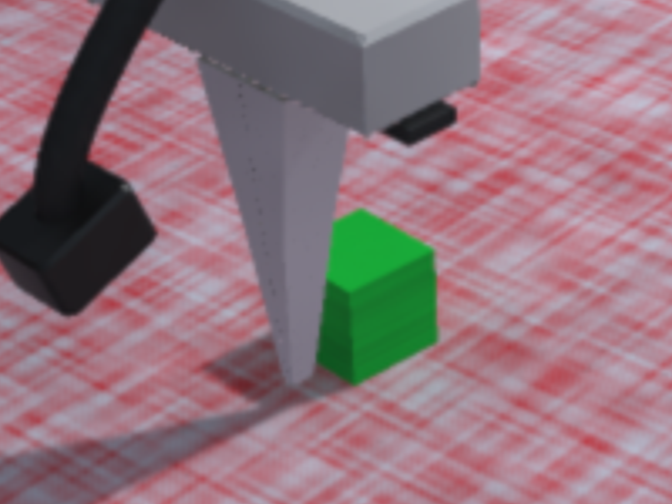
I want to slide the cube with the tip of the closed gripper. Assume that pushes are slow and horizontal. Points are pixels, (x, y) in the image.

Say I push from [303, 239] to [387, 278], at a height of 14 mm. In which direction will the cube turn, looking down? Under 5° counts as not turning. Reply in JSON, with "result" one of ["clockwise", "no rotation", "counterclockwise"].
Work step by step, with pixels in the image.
In the image, it goes mostly right.
The center of mass is at [358, 296]. Projected to the push's height, it's at [358, 308].
The push's line passes above the center of mass.
Pushing right, above the center of mass, turns it clockwise.
Answer: {"result": "clockwise"}
